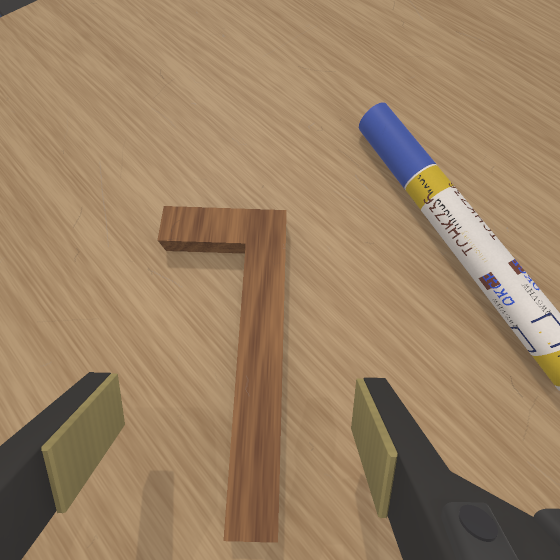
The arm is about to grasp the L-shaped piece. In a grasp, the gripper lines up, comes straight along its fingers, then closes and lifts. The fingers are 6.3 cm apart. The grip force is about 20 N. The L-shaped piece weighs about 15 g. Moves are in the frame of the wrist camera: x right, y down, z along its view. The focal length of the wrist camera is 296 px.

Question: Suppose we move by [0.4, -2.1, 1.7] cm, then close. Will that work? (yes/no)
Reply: no

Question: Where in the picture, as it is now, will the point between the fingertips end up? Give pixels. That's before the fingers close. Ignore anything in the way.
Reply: [258, 316]

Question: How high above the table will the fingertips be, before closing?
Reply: 2.4 cm
